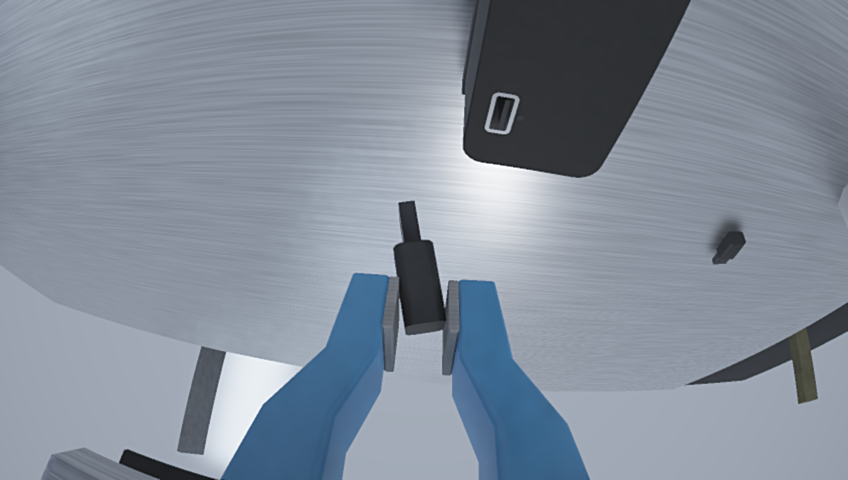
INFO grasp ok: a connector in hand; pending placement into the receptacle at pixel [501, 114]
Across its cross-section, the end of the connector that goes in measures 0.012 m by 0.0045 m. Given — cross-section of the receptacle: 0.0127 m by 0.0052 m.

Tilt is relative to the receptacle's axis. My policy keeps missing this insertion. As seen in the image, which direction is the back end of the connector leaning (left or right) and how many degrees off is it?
Right, 15 degrees
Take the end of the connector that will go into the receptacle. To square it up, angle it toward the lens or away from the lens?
Away from the lens
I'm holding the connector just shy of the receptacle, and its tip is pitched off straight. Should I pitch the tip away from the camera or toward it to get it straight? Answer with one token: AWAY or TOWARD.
AWAY
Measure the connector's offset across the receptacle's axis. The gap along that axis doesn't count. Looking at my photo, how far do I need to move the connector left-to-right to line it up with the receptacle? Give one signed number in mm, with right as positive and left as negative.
+25 mm
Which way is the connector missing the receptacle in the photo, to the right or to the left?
It's missing it to the left.
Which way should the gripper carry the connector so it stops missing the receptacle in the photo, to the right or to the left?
It should carry it to the right.
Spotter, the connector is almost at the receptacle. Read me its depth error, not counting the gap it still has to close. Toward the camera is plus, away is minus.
-17 mm
